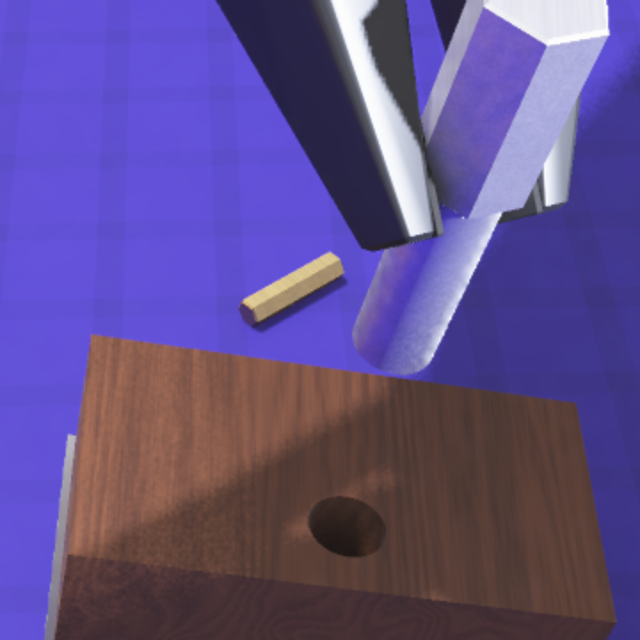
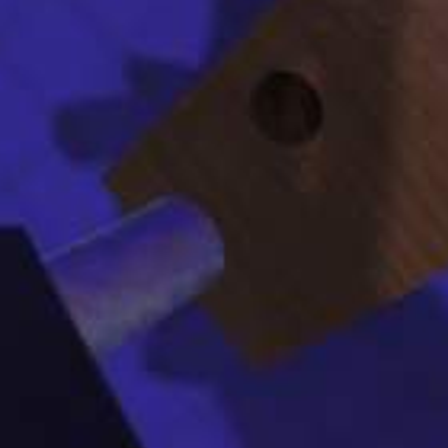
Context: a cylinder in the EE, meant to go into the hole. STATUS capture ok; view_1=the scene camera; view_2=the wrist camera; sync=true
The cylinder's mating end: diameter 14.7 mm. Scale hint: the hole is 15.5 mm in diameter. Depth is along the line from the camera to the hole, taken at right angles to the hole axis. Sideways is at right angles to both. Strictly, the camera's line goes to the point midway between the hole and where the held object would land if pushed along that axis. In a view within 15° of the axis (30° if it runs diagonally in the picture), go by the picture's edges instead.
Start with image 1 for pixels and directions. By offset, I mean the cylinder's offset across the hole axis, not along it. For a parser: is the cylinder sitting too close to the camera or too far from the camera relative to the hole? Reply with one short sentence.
It is too far from the camera.

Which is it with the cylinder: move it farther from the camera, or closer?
Move it closer to the camera, 4.2 mm.

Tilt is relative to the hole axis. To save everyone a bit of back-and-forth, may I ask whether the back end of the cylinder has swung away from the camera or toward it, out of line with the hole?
Toward

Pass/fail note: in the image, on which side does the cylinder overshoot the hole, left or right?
Left

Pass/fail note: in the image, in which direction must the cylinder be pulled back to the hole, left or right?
Right

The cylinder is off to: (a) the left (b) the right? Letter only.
a

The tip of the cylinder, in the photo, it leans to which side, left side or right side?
left

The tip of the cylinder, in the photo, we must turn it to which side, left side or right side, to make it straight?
right

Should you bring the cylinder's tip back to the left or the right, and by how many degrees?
The right, 3°
